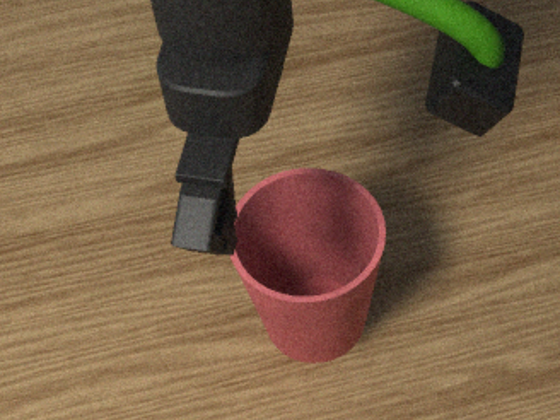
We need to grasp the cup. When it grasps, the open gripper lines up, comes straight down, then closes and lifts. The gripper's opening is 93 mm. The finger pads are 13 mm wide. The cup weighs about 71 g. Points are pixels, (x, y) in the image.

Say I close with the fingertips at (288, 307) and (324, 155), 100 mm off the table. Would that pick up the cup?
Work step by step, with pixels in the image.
Way in: clear.
Between the pads: nothing. They close 7 mm short of it.
Answer: No
